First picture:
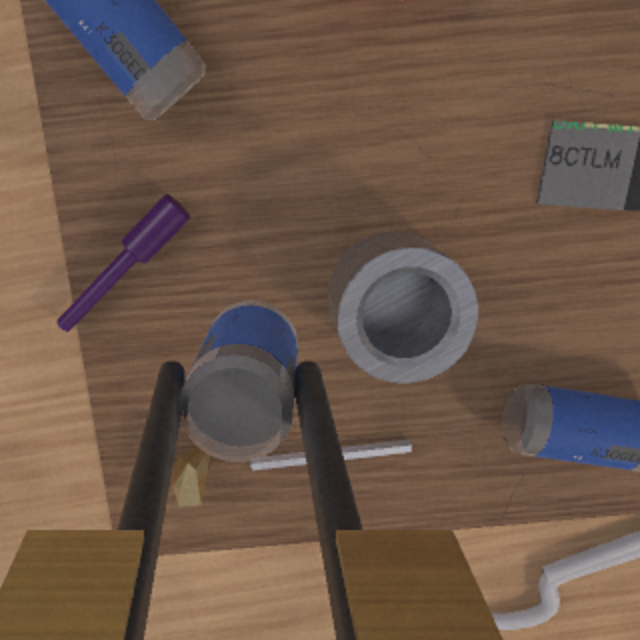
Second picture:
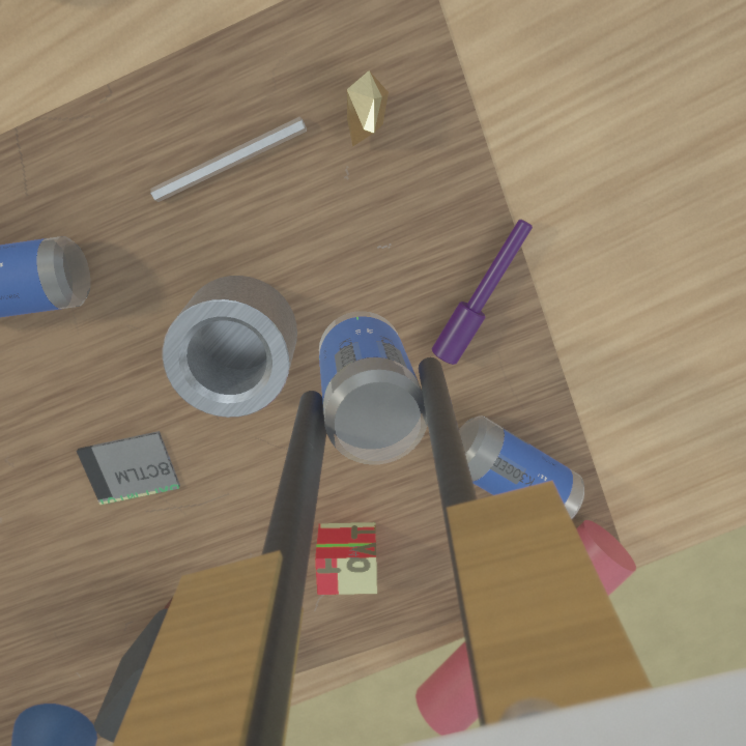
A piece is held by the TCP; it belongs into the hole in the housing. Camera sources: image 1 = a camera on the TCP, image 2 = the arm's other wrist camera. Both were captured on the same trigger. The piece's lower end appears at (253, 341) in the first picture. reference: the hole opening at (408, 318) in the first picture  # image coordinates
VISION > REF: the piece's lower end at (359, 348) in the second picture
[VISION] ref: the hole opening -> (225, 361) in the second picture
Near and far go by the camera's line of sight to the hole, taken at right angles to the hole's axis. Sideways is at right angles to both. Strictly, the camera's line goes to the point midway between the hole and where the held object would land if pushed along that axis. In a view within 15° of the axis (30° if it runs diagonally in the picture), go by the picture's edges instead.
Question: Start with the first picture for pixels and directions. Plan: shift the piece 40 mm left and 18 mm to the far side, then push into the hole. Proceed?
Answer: Not yet. That move goes the wrong way. Tilt the piece's back end 5 degrees right and 2 degrees to the far side, pivoting on its leading end. Move the piece 40 mm right and 18 mm to the far side. Then slide it straight in.
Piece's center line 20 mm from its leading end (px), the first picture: (246, 367)
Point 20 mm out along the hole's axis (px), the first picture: (424, 338)
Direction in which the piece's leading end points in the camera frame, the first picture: [0.09, -0.31, 0.95]
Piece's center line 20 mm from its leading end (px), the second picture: (366, 375)
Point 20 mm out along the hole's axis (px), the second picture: (212, 387)
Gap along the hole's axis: 23 mm
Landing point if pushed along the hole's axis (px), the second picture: (360, 322)
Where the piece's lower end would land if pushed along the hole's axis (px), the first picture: (251, 317)
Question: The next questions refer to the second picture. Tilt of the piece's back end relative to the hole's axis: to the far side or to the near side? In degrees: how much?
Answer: Near side, 3 degrees
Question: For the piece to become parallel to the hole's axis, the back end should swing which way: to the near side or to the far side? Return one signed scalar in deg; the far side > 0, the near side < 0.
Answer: 3
